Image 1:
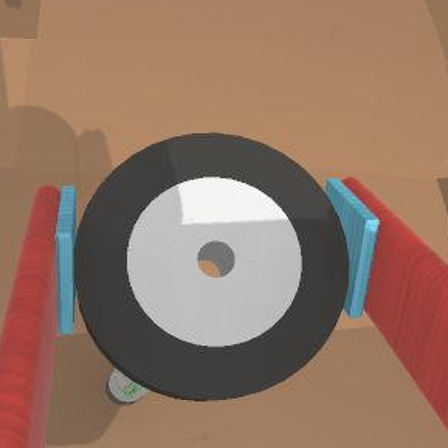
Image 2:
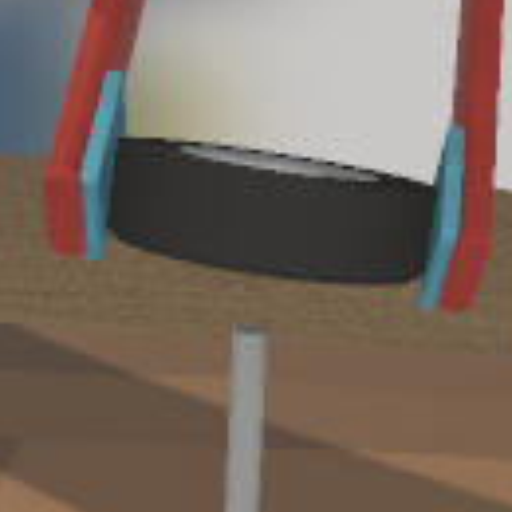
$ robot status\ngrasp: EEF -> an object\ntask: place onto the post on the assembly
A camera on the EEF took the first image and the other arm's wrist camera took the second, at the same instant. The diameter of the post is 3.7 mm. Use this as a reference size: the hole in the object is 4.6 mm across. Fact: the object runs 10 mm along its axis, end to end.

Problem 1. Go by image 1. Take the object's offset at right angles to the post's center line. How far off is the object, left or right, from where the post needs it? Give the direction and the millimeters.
1 mm left
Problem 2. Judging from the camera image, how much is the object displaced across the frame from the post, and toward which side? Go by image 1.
1 mm toward the left
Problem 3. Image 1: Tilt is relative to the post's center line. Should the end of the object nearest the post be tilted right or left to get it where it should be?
left
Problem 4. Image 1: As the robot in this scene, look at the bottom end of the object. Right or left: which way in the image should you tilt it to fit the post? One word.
left
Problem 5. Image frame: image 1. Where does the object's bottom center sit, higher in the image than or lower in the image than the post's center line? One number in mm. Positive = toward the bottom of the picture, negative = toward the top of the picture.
-2
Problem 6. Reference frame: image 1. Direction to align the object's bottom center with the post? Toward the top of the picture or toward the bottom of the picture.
Down
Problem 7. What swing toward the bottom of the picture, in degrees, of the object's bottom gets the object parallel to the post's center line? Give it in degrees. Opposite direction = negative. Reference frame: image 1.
5
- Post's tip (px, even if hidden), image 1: (199, 305)
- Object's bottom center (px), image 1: (203, 276)
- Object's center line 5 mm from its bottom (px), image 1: (209, 268)
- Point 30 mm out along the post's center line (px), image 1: (265, 226)
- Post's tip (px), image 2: (250, 329)
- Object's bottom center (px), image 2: (267, 253)
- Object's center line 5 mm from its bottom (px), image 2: (273, 207)
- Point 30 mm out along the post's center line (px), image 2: (263, 49)
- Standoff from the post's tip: 9 mm
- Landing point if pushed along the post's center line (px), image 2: (263, 334)
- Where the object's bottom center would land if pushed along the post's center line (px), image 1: (189, 295)
